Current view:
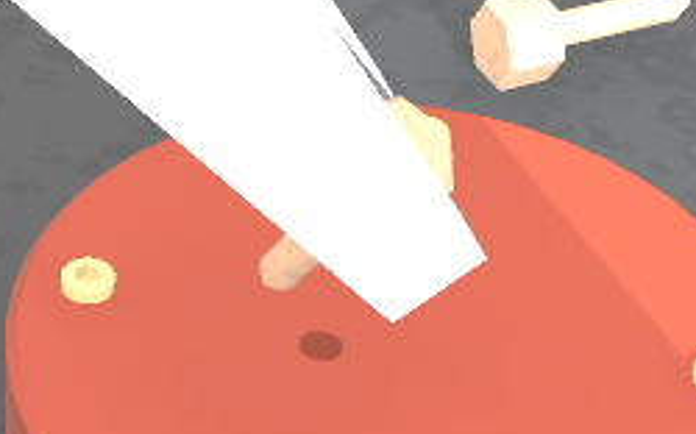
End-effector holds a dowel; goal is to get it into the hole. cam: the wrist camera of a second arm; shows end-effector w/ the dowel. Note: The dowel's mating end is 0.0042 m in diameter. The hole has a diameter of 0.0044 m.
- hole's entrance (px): (321, 345)
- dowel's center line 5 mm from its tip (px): (290, 260)
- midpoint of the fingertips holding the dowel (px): (391, 197)
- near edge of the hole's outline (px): (319, 360)
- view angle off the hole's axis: 48°
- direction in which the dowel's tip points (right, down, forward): [-0.37, 0.33, 0.87]
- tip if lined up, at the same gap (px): (328, 289)
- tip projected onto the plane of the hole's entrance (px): (262, 337)

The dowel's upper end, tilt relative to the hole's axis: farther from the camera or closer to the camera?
closer

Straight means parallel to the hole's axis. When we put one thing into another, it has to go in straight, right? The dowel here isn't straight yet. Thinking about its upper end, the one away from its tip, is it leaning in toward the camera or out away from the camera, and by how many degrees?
In toward the camera, 20 degrees.

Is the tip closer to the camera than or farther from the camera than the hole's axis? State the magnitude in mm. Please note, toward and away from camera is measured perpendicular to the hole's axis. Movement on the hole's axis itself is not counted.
0 mm

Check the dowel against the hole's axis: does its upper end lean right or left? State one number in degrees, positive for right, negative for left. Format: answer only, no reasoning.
+23

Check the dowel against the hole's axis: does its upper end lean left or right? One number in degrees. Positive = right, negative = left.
+23

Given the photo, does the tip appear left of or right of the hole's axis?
left
